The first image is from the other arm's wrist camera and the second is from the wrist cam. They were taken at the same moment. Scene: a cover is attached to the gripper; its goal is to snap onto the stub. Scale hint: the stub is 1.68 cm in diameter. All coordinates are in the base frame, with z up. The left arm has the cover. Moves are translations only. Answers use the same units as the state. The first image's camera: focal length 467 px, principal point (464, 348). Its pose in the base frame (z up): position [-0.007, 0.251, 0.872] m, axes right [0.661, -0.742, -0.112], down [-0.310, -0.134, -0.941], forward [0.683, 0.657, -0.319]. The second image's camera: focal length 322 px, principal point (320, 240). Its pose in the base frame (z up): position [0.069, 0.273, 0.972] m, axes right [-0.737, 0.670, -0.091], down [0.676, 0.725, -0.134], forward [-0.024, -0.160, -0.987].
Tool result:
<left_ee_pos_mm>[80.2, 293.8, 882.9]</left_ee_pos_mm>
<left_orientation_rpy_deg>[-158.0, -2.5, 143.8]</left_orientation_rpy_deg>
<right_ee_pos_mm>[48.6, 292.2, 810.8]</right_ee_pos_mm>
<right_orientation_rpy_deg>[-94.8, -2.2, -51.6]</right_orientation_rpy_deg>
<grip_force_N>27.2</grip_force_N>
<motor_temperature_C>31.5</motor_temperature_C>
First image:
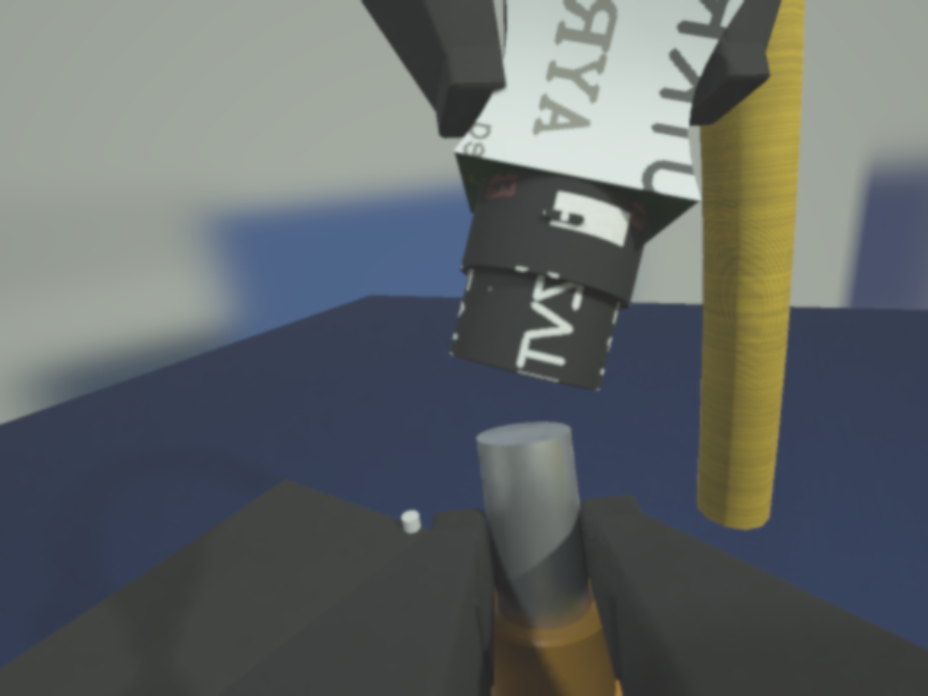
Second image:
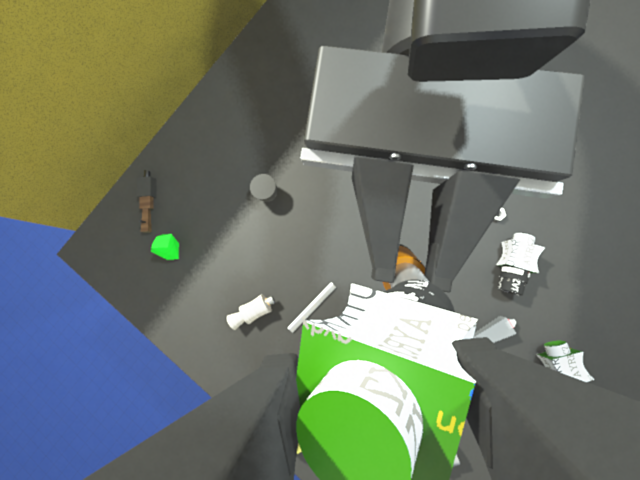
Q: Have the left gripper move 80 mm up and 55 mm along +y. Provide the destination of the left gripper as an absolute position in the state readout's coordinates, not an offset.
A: [80.2, 348.8, 962.9]
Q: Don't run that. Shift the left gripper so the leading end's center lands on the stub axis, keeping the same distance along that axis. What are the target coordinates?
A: [77.4, 293.3, 883.6]
